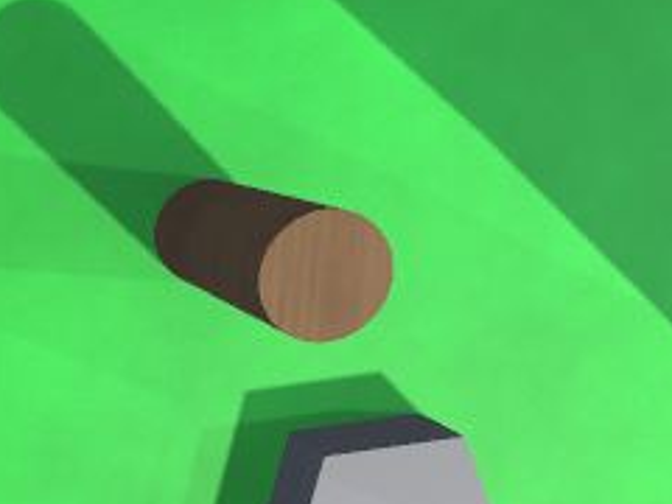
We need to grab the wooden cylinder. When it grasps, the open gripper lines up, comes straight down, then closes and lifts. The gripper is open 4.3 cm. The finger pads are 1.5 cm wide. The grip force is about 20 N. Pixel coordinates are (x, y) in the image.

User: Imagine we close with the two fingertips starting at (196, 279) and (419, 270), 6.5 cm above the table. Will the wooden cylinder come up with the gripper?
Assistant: Yes
